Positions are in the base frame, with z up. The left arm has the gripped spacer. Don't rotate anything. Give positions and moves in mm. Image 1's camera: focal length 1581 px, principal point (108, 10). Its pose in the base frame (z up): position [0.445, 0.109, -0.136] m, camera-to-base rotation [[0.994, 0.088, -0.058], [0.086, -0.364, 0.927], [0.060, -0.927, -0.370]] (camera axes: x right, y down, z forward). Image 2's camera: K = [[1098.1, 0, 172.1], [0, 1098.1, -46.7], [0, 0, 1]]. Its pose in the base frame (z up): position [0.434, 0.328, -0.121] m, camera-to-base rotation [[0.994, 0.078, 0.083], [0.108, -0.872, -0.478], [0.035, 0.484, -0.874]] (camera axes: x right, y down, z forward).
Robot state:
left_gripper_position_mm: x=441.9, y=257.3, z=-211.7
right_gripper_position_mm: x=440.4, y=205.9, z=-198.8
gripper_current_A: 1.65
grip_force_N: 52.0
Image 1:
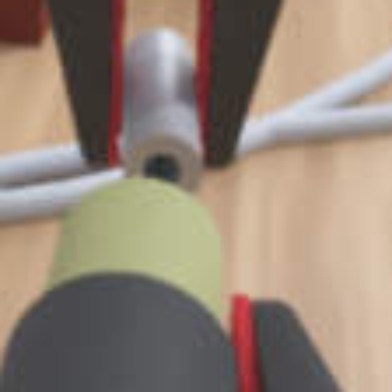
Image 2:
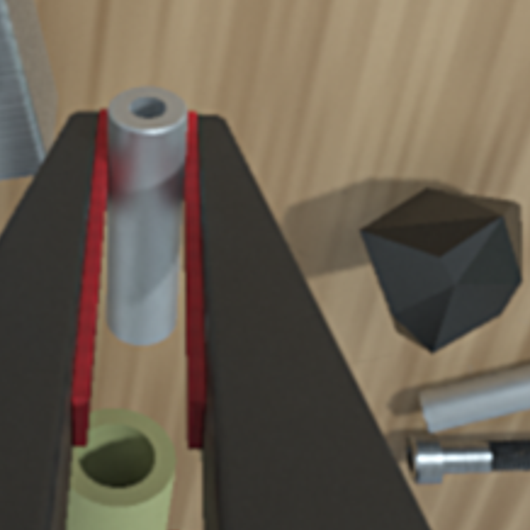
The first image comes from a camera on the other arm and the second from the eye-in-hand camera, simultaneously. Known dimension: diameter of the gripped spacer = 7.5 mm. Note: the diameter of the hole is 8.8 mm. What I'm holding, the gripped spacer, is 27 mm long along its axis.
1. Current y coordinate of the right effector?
205.9 mm
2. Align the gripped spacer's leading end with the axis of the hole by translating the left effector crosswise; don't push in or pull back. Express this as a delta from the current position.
x=-1.0, y=0.1, z=0.7
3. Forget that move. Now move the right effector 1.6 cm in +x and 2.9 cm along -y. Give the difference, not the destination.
x=16.0, y=-29.0, z=0.0
